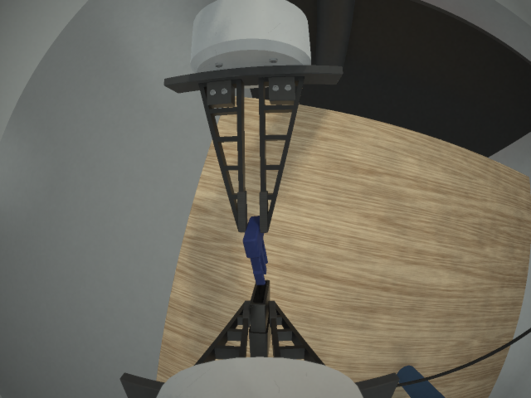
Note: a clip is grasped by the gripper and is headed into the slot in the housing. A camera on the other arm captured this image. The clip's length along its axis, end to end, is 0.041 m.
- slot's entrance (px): (260, 291)
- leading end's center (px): (262, 272)
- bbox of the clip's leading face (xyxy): [256, 261, 267, 285]
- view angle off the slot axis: 58 deg
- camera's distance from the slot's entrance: 18.9 cm
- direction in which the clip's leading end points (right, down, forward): [0.17, 0.93, 0.31]
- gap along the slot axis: 14.8 mm
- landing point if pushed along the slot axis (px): (262, 288)
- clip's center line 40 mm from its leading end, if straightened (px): (261, 223)
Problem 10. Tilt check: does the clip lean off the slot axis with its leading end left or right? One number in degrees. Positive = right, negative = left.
9
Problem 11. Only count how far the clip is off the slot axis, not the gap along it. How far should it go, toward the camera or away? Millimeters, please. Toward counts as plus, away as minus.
+4.0 mm
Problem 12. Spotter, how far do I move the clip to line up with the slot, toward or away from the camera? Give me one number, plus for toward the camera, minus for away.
+4.0 mm
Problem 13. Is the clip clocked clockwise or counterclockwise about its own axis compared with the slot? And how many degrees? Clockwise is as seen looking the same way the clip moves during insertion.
0 deg
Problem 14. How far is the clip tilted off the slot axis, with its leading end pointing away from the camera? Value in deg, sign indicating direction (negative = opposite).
11
